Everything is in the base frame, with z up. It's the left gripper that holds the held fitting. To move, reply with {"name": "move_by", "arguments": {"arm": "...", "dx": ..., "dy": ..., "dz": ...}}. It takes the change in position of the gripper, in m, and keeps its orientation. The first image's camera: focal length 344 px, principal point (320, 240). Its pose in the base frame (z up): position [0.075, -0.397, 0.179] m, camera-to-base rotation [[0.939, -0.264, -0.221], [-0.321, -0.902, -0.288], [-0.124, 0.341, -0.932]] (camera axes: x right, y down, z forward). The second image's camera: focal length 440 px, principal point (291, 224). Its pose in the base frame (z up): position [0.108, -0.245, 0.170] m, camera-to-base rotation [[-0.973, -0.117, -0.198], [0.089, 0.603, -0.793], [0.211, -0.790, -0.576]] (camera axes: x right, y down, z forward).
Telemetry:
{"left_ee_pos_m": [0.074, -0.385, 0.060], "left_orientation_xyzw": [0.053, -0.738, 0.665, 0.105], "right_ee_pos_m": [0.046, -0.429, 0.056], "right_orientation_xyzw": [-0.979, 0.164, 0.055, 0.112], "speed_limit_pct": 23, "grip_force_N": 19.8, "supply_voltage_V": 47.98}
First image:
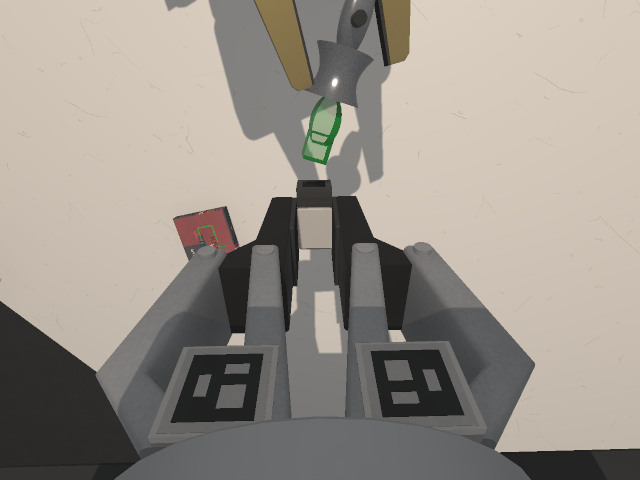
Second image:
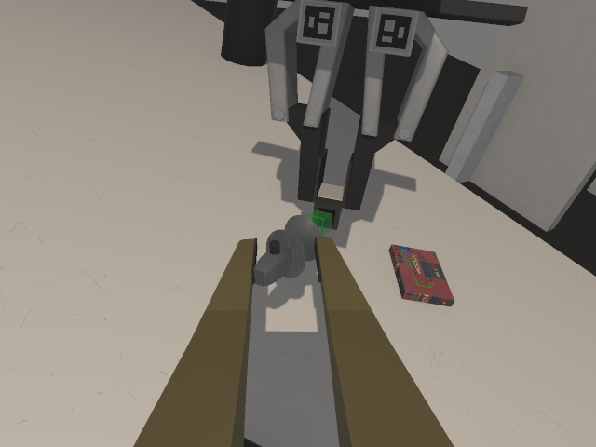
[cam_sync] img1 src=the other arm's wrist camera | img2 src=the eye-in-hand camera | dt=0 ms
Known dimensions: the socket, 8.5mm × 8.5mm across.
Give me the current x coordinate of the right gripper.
0.046
